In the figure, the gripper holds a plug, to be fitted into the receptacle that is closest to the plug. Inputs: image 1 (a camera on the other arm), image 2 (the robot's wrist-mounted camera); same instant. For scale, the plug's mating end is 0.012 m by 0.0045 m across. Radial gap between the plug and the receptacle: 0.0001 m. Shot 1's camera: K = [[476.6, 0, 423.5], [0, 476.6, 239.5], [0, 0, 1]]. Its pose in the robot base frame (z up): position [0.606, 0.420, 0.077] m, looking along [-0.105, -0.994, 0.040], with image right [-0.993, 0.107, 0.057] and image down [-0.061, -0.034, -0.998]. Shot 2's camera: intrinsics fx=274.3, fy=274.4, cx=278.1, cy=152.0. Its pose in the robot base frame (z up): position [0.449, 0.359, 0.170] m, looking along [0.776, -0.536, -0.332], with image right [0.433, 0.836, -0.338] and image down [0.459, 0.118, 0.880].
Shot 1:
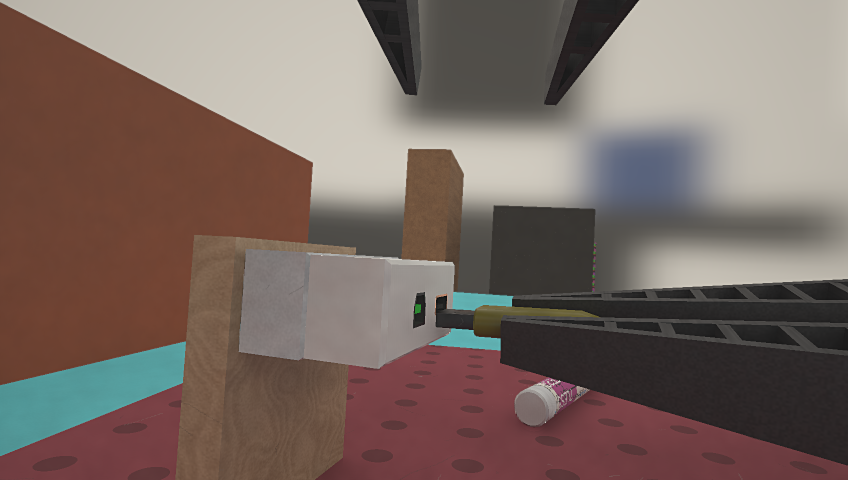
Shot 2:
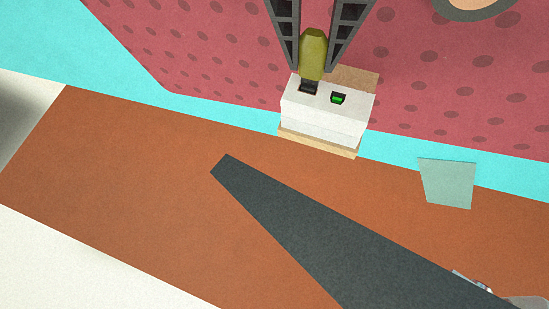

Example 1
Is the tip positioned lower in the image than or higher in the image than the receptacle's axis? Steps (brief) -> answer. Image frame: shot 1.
Tip at [441, 317], receptacle at [441, 304]
Gap along the axis ≈ 0.2 mm
Pushed straight in, it lands at [440, 317]
Its miss has a component of 13.5 px toward the bottom of the picture
Scale that way ≈ 3.2 px/mm
Offset = 13.5 / 3.2 = 4.2 mm
Final answer: lower

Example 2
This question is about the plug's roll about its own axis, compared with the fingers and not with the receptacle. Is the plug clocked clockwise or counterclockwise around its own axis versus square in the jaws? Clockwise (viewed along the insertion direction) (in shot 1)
clockwise

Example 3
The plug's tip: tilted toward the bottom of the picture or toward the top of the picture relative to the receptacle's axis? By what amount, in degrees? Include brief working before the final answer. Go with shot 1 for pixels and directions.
Tip at [441, 317]
10 mm back along its center line: [472, 319]
If it were straight, that would be at [472, 320]
The difference has a component of 0.9 px toward the top of the picture
At about 3.28 px/mm, that's 0.9 / 3.28 = 0.3 mm
Its tail end leans asin(0.3 / 10) = 2° that way, so its tip points toward the bottom of the picture
Final answer: 2° down

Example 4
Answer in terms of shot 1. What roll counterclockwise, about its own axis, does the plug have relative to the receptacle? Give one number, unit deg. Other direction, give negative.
+1
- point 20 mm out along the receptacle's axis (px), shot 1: [504, 309]
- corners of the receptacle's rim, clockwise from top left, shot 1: [436, 297], [447, 295], [446, 310], [435, 313]
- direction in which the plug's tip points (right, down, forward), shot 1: [-0.95, -0.01, 0.32]
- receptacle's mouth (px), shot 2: [307, 89]
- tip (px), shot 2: [309, 84]
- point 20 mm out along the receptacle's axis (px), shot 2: [309, 71]
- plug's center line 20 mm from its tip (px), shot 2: [311, 66]
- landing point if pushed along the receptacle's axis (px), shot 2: [309, 85]
